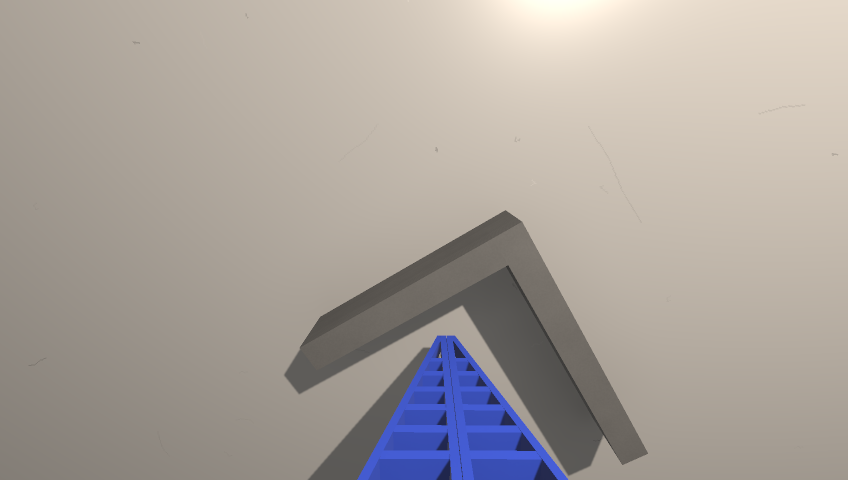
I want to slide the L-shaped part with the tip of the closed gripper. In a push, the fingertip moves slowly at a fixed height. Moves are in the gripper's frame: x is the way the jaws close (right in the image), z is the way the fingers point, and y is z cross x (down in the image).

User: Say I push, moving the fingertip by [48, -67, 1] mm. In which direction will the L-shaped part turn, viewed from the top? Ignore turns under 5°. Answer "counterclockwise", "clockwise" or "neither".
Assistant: clockwise

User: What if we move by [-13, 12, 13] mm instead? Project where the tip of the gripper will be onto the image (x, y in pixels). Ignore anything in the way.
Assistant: [422, 346]
